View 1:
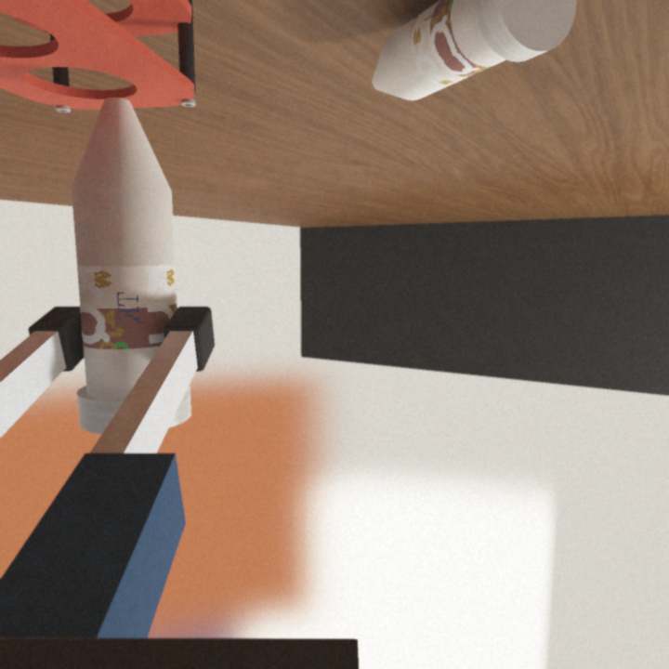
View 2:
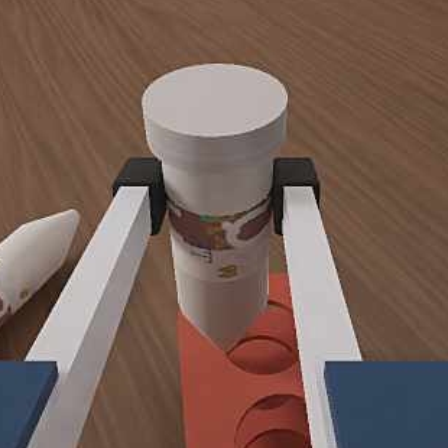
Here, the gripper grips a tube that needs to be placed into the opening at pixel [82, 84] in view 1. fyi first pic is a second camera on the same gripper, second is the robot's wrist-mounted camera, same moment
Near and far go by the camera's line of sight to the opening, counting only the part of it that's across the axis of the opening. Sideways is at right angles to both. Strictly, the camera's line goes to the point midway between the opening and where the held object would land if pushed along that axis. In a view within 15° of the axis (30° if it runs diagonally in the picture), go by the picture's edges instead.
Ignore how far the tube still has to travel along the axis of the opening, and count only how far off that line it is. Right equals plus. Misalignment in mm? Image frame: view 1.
9.1 mm
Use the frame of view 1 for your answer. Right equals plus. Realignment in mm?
-9.1 mm
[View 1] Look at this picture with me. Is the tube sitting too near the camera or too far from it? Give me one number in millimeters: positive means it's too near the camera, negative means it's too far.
+11.9 mm
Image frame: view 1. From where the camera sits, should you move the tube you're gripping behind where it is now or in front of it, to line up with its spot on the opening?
Behind
